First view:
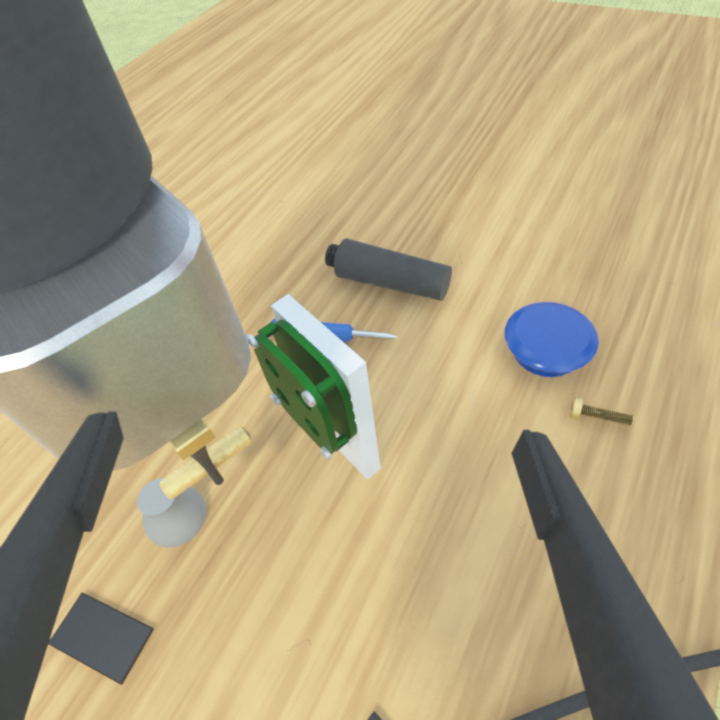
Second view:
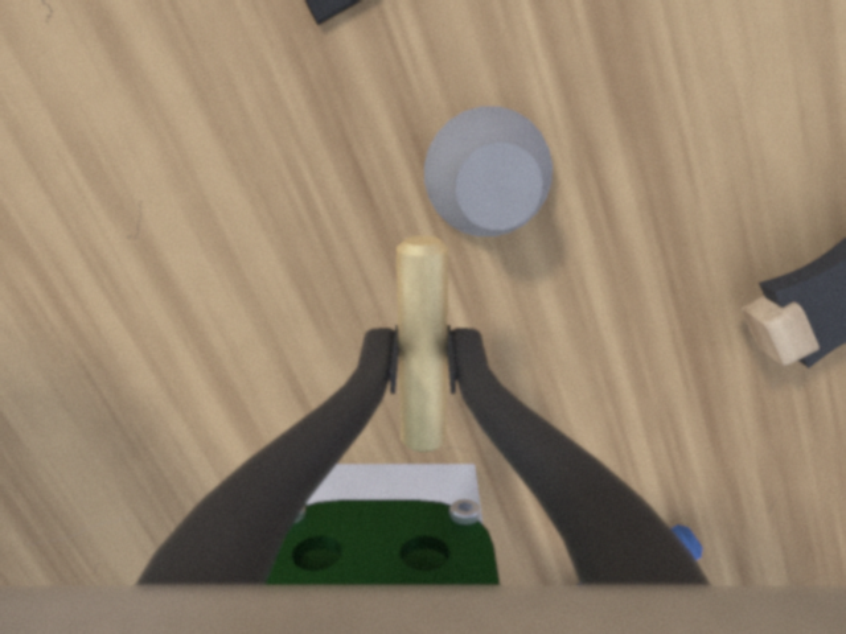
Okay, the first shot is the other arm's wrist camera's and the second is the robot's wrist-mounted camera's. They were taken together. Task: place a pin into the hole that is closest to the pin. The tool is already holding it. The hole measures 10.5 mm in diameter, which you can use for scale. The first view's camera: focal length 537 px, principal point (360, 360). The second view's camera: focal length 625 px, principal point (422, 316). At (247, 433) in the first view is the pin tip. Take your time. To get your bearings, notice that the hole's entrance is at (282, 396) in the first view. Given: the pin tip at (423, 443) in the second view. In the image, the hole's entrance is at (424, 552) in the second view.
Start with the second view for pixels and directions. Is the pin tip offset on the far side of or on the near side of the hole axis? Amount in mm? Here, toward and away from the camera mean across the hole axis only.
far side, 7 mm

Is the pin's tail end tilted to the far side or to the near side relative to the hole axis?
near side

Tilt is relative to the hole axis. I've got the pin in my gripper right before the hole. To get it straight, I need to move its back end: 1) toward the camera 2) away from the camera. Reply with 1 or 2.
2
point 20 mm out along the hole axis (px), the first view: (247, 422)
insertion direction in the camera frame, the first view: [0.76, -0.56, 0.33]
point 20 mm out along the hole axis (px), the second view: (424, 470)
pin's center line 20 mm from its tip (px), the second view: (423, 356)
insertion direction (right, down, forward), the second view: [0.00, 0.94, 0.34]
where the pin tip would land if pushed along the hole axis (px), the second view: (423, 530)
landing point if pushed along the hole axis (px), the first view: (286, 404)

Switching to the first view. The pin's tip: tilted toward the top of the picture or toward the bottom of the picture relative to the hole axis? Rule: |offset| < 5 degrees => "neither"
neither
